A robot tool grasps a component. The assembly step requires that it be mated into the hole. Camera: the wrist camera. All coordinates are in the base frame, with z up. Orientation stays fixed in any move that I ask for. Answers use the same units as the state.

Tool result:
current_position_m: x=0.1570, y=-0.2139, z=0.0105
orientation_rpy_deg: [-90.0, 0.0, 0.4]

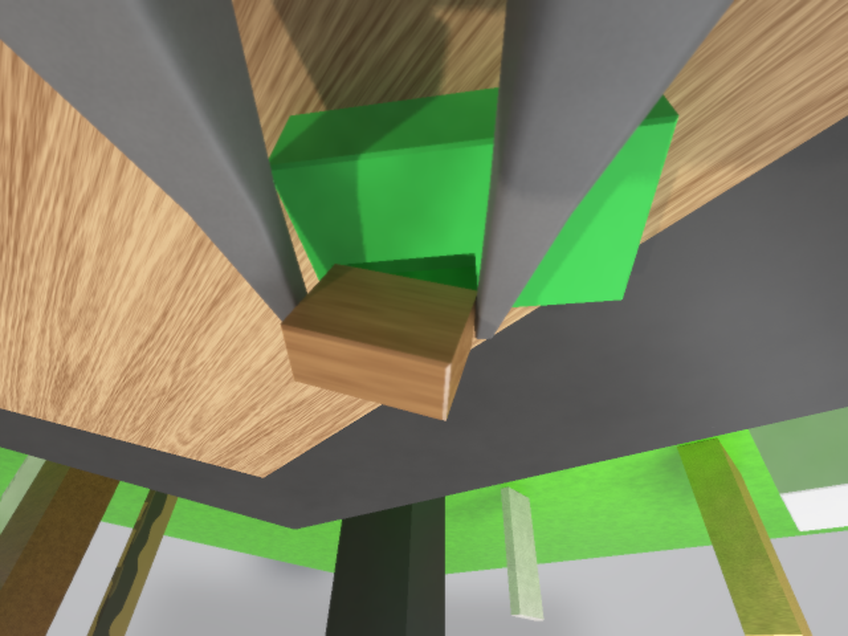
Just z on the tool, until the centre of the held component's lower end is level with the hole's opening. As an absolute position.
x=0.1570, y=-0.2139, z=0.0007
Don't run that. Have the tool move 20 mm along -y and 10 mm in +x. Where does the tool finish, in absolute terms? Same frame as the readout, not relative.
x=0.1670, y=-0.2339, z=0.0105
